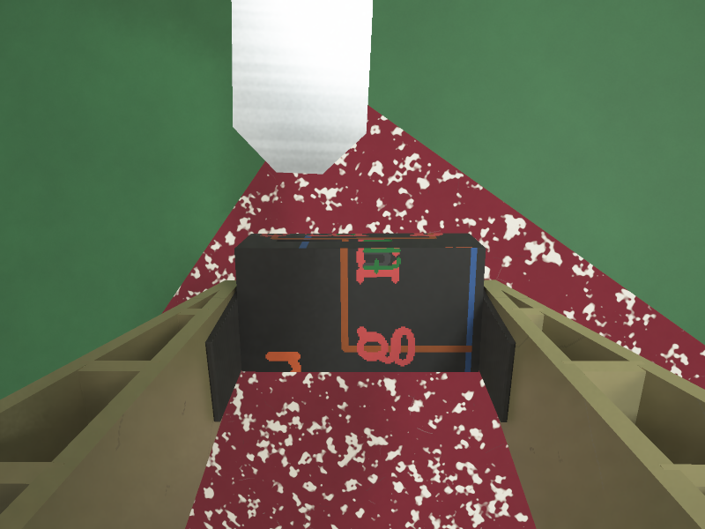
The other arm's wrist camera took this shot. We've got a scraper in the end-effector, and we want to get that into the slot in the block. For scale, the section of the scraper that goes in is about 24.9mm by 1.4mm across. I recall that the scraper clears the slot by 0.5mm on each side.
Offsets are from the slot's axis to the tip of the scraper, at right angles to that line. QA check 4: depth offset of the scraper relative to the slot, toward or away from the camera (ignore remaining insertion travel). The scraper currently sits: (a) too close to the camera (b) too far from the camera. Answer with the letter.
a
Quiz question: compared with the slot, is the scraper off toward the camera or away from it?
Toward it
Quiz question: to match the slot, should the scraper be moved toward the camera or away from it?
Away from it
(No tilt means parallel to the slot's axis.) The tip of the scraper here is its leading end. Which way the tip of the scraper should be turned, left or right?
It should be turned to the right.
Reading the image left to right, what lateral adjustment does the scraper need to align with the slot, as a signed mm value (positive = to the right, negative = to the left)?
+7 mm
